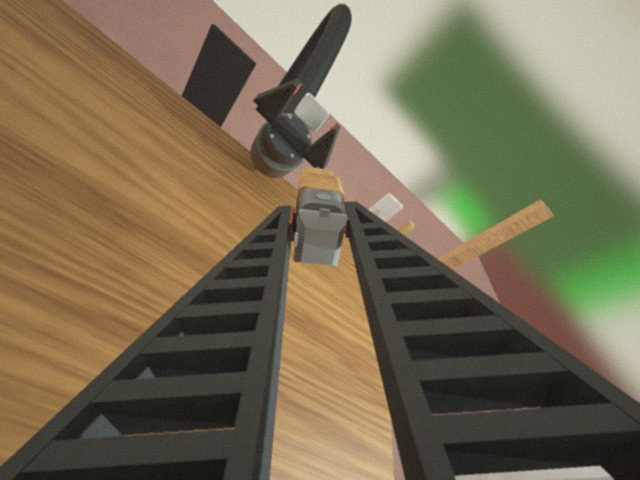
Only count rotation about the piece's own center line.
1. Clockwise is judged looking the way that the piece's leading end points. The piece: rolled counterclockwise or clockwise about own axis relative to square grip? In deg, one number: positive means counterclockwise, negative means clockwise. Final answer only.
-12

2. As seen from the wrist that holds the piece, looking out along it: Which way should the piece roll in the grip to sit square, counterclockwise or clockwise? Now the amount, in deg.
Counterclockwise, 12°

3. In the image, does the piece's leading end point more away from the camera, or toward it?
Away

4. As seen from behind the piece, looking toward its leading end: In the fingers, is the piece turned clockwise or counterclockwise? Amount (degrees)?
Clockwise, 12°
